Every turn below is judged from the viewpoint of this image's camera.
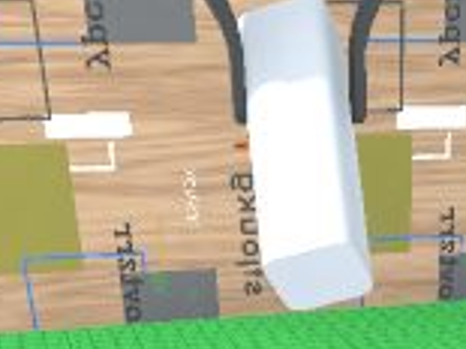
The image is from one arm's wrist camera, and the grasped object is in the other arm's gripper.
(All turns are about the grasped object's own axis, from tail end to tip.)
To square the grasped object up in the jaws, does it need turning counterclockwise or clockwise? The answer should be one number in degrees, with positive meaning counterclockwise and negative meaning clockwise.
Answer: -22.0

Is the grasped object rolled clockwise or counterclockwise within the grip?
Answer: Counterclockwise
